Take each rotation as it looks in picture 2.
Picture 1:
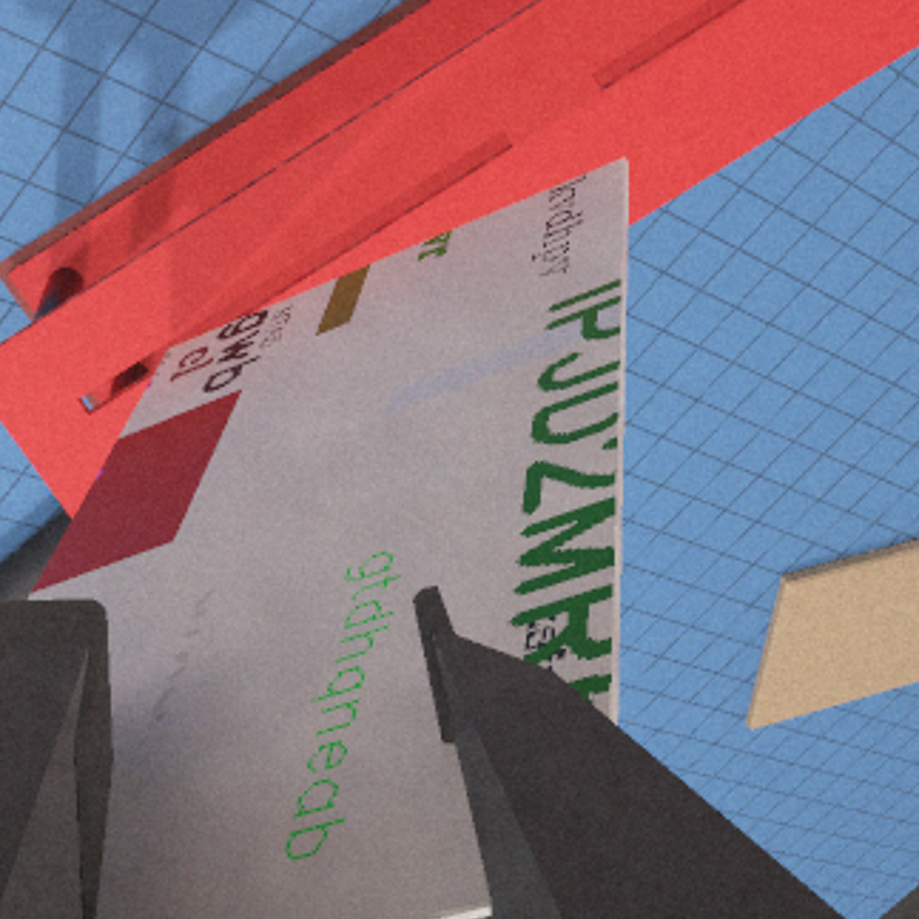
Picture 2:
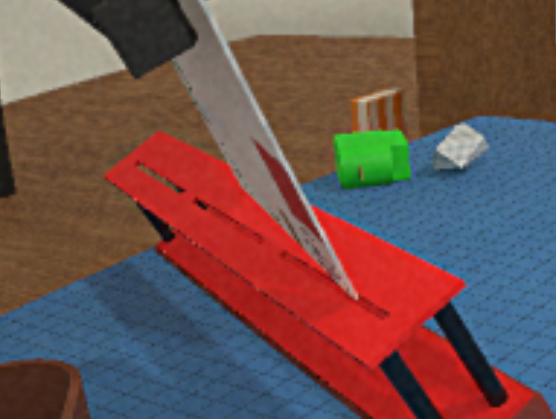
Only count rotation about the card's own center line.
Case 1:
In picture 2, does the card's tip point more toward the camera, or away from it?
Away
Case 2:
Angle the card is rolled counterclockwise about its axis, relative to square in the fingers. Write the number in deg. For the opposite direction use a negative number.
29
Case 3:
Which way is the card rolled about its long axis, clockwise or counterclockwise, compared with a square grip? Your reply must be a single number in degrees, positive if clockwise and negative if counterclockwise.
-29
